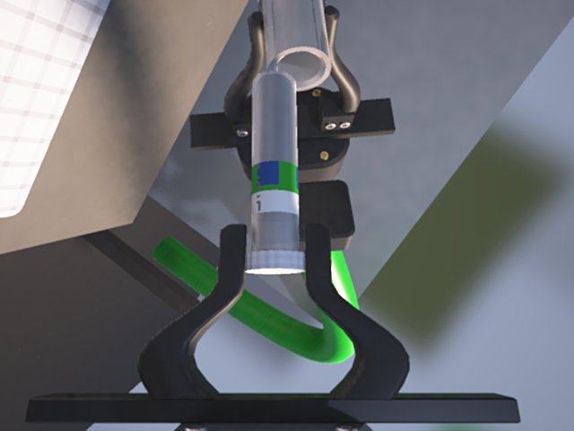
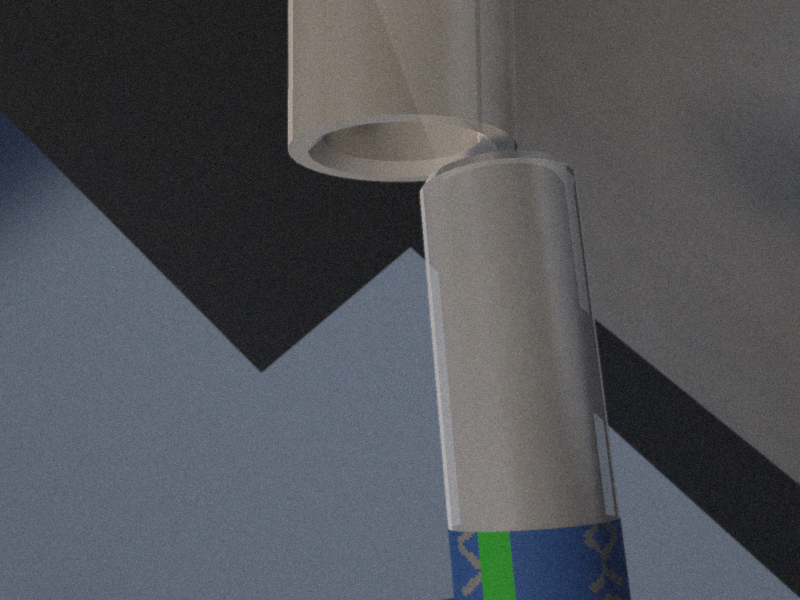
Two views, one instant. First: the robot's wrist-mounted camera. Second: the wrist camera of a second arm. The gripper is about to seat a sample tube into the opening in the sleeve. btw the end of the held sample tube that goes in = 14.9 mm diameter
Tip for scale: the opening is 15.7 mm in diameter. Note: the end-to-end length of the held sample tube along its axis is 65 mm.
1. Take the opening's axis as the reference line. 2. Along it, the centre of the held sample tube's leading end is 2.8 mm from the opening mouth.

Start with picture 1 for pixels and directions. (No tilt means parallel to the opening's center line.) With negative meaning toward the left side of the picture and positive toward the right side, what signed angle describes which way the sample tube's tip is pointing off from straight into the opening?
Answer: +4°
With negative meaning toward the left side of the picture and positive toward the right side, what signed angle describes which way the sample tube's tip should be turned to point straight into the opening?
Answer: -4°
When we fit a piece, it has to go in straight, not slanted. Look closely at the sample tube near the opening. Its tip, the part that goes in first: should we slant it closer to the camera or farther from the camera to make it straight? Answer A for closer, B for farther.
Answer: B
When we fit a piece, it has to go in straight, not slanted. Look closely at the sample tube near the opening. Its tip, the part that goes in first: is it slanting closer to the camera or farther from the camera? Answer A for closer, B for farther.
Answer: A
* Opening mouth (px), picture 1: [299, 70]
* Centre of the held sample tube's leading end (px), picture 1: [274, 81]
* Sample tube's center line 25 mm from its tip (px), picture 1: [274, 148]
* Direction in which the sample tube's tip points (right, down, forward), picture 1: [-0.01, -0.97, 0.23]
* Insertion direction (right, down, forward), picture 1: [-0.08, -0.94, 0.32]
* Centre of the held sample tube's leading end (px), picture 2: [496, 177]
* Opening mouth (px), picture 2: [402, 152]
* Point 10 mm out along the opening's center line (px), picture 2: [403, 253]
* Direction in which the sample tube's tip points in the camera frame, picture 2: [-0.08, -0.98, 0.20]
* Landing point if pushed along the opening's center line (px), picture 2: [495, 148]
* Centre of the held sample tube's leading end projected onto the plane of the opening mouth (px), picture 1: [273, 74]
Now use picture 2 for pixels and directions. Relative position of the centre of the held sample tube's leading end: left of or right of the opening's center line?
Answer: Right
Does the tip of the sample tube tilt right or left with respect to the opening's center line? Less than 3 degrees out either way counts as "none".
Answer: Left
